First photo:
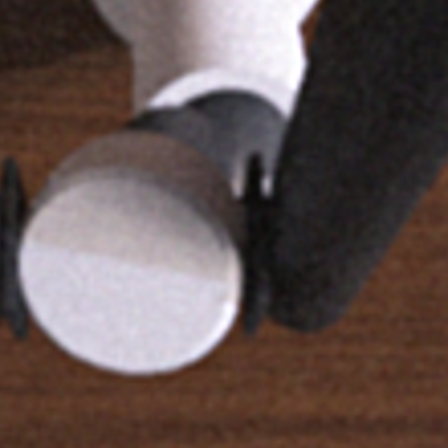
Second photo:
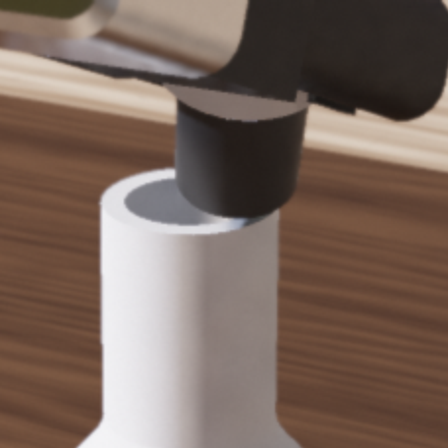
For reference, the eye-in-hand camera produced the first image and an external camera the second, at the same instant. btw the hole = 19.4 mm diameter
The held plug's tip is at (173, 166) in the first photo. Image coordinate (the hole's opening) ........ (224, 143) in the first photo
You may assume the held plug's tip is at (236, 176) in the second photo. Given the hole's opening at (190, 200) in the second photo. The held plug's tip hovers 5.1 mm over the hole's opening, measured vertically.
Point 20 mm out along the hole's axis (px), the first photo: (234, 243)
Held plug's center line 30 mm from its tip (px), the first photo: (131, 262)
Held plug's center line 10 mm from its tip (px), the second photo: (240, 124)
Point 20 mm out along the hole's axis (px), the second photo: (190, 69)
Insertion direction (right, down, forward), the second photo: [0.04, 0.88, 0.47]
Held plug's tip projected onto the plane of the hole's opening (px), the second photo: (236, 209)
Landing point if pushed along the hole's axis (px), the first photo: (172, 142)

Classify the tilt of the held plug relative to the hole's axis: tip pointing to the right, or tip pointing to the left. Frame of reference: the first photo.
Right

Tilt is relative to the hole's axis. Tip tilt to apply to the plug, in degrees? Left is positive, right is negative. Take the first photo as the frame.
+10°

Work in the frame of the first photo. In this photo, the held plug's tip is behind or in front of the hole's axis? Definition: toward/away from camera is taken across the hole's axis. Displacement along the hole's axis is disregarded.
In front

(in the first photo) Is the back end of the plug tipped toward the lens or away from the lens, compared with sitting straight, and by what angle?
Toward the lens, 20°

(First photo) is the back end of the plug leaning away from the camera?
no

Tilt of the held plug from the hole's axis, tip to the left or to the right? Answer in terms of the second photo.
Left
